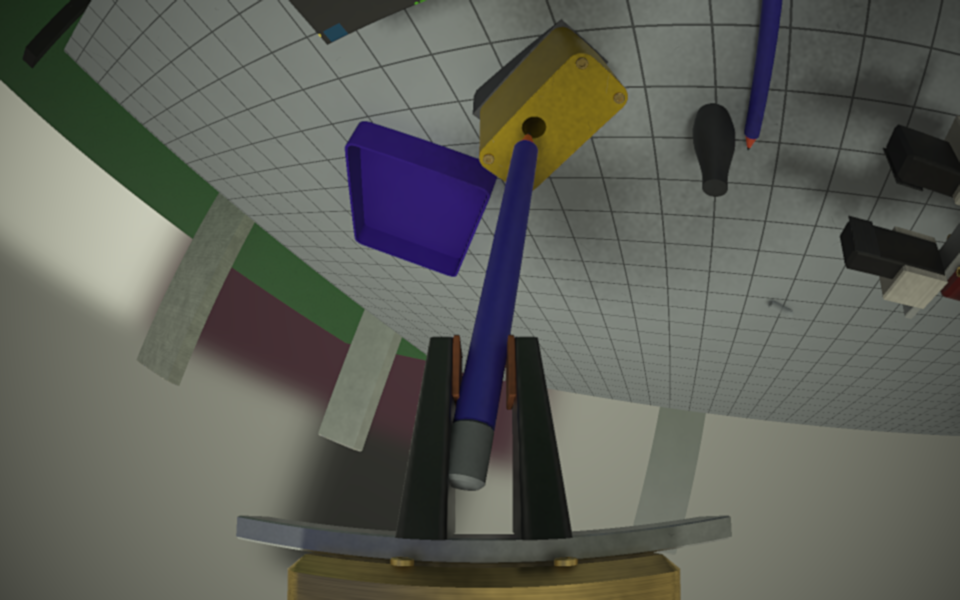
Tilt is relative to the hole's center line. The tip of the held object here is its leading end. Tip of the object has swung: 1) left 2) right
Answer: 2

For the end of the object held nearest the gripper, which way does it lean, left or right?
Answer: left

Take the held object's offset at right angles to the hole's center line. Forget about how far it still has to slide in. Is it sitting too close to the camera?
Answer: Yes

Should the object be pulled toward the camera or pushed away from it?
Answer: pushed

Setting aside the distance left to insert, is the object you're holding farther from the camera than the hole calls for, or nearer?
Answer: Nearer

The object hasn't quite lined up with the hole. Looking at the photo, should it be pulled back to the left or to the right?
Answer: It should be pulled back to the right.

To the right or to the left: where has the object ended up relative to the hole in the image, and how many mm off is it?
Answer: To the left, 2.9 mm

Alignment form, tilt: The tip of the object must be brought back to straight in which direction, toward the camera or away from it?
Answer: The tip must be brought back 2° away from the camera.

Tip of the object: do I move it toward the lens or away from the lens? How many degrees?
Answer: Away from the lens, 2°

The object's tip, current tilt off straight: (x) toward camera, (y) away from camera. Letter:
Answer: x
